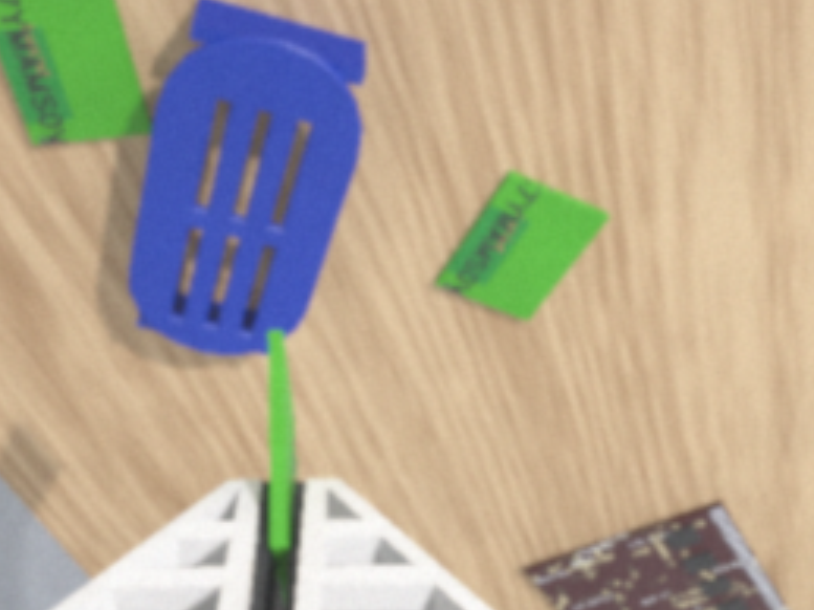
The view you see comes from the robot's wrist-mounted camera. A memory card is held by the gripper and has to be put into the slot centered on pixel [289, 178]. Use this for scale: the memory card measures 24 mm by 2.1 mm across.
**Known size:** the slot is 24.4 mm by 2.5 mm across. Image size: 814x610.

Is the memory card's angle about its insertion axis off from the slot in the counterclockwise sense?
Yes.
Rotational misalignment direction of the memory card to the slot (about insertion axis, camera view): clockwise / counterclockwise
counterclockwise
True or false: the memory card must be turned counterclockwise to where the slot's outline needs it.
False
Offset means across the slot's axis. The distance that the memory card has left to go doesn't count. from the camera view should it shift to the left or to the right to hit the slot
to the left
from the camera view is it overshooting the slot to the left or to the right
to the right
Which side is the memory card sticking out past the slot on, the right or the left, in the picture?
right
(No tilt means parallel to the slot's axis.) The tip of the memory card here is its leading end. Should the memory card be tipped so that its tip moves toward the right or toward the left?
Its tip should move toward the right.
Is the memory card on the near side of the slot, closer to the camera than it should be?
Yes
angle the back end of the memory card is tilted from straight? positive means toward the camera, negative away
-13°
